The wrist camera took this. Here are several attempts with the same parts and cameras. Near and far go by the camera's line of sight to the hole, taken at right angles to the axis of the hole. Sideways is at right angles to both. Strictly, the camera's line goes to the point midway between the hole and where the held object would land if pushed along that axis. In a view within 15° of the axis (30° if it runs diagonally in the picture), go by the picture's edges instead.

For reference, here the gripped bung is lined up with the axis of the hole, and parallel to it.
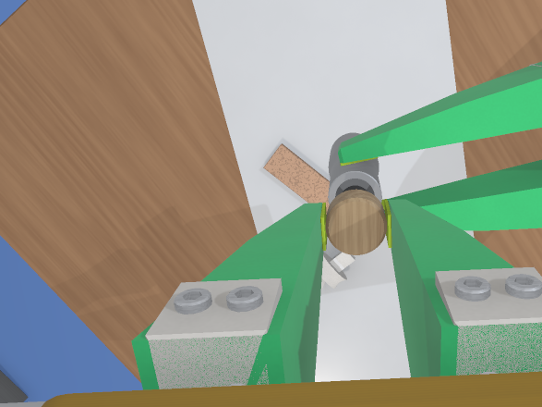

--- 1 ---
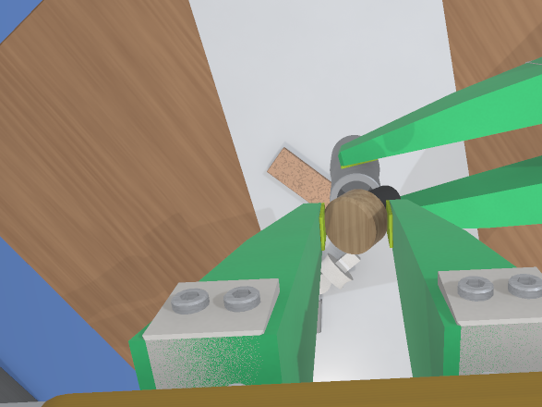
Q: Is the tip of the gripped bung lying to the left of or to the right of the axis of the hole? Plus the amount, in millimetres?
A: 12 mm right
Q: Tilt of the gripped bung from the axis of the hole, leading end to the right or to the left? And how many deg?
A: 30 degrees right
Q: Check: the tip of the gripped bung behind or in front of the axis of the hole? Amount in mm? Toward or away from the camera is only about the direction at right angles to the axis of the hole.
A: 1 mm in front

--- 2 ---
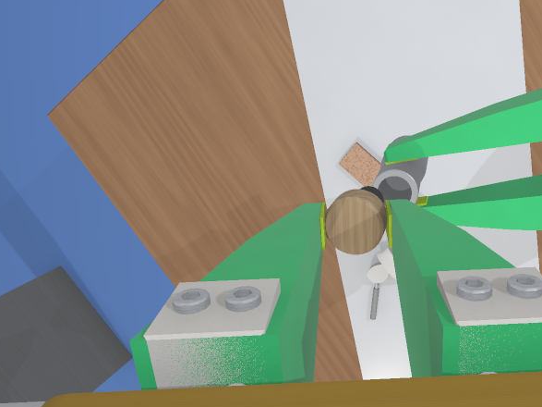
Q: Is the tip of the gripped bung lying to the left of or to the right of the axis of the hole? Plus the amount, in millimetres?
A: 9 mm left
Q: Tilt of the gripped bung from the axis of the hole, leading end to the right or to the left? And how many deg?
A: 2 degrees right
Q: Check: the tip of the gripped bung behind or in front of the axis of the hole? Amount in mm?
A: 4 mm in front

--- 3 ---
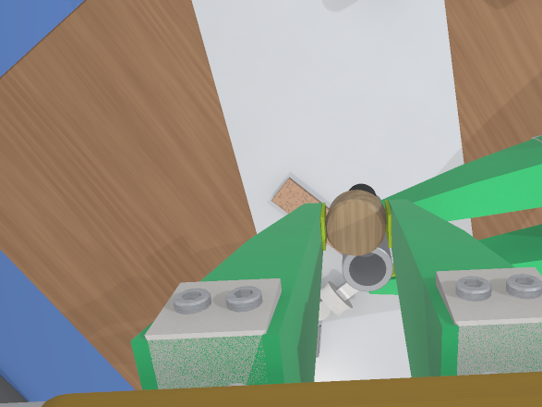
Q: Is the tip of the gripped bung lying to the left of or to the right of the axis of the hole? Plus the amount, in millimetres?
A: 0 mm
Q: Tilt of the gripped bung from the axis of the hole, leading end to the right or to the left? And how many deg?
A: 6 degrees right
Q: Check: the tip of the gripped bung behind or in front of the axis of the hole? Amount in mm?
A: 32 mm in front

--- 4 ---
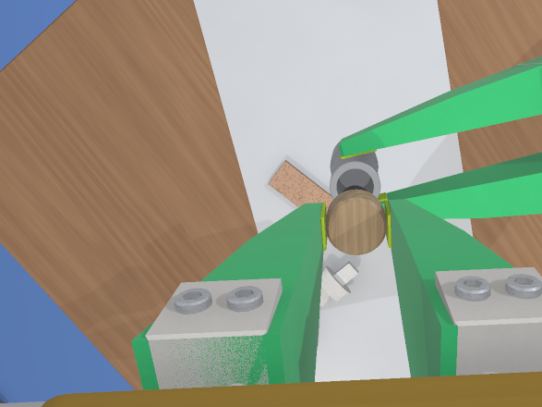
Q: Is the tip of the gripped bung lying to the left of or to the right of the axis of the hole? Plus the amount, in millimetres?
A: 0 mm
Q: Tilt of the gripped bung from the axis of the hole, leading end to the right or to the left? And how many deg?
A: 0 degrees
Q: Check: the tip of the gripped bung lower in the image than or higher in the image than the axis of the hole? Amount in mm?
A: 2 mm lower

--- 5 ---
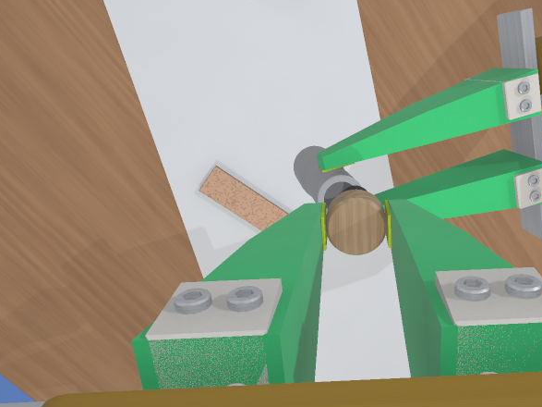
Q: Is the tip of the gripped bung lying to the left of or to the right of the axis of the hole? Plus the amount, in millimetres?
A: 1 mm left
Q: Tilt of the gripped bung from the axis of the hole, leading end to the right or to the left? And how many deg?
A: 13 degrees right
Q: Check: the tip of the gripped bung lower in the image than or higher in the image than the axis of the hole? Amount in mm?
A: 7 mm higher
